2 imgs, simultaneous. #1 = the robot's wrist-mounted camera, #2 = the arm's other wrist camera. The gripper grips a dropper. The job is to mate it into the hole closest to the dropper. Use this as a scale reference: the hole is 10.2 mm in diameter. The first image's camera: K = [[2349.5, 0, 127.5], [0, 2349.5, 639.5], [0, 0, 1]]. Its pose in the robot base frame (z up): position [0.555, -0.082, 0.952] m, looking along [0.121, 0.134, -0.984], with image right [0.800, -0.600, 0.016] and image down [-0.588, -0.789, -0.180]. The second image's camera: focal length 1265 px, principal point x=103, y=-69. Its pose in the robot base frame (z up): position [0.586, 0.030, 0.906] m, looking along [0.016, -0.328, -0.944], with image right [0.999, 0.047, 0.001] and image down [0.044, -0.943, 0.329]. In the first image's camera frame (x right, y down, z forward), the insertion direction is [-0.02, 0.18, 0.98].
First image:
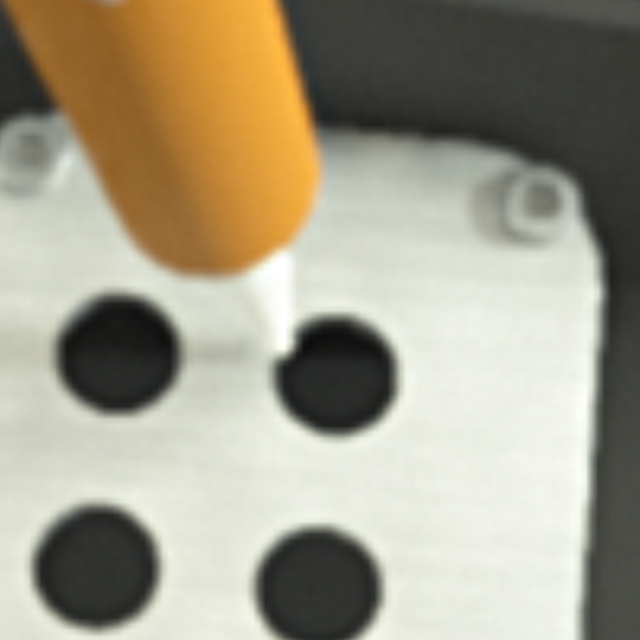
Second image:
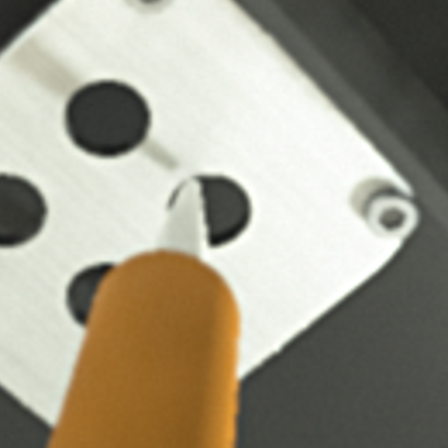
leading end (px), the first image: x=278, y=344
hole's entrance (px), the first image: x=336, y=375
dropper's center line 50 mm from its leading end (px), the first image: x=167, y=59
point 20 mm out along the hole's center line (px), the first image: x=365, y=292
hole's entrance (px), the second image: x=209, y=211
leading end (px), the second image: x=191, y=185
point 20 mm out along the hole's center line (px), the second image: x=225, y=315
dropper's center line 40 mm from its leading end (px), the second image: x=158, y=361
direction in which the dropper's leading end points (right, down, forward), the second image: [0.14, -0.18, 0.97]
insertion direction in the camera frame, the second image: [0.00, -0.33, 0.94]
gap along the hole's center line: 1.7 mm
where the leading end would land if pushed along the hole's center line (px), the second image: x=190, y=178
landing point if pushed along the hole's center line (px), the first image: x=276, y=351
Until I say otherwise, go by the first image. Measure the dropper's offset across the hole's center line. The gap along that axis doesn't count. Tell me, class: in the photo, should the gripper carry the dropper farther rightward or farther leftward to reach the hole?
It should carry it farther rightward.
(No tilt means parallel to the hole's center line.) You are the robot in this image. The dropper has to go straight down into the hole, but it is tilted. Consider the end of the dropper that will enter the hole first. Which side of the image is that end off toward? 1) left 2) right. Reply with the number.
2
